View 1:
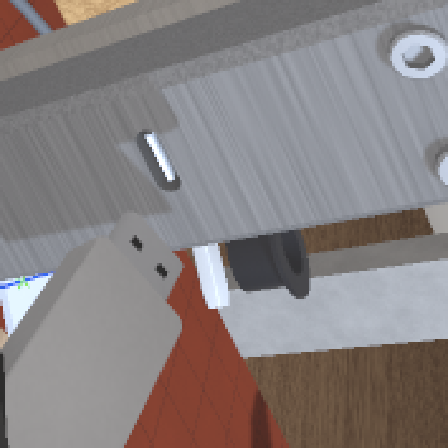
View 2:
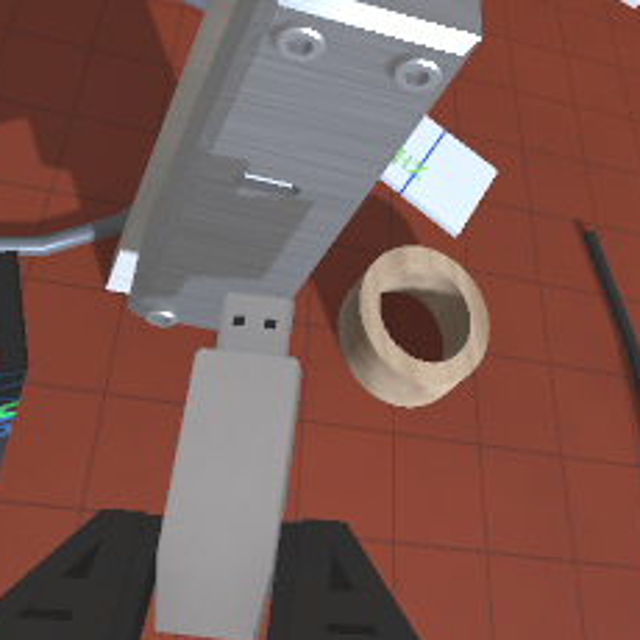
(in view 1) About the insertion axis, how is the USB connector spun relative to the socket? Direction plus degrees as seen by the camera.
CCW 19°

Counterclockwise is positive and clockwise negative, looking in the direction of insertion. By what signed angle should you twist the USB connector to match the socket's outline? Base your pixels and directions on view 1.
-19°

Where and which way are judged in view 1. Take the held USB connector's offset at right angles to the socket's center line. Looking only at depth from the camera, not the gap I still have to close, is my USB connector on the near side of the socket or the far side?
It's on the near side.

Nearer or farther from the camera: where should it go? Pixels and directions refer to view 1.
farther

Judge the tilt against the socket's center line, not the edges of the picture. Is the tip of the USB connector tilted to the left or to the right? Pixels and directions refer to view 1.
The tip is tilted to the right.

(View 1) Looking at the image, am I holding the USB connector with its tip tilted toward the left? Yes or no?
No

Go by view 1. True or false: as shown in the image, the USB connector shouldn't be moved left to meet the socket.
False

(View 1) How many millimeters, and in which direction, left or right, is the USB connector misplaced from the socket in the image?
3 mm, right

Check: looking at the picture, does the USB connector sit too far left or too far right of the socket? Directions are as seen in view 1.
Too far right

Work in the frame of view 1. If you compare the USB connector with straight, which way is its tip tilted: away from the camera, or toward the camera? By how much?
Toward the camera, 6 degrees
